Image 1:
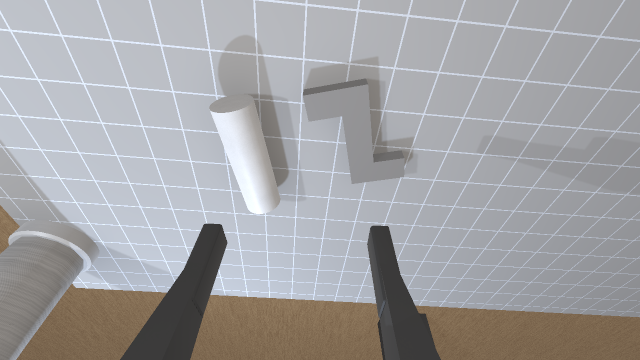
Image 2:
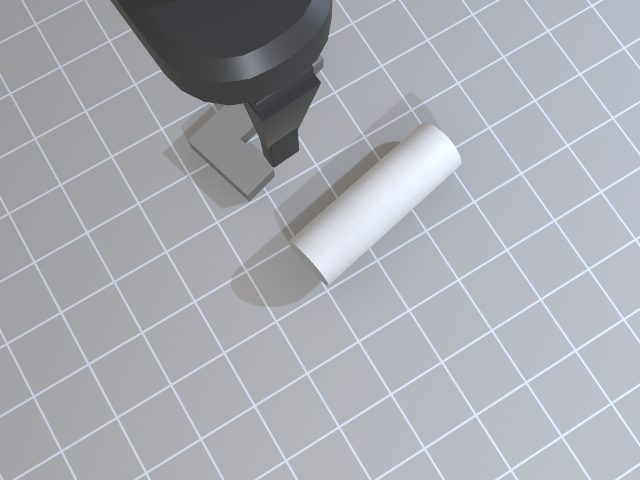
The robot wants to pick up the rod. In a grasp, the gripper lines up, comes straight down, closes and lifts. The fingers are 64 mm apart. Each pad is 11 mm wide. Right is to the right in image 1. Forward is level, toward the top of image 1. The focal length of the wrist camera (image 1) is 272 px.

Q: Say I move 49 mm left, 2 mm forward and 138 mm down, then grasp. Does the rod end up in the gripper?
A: Yes
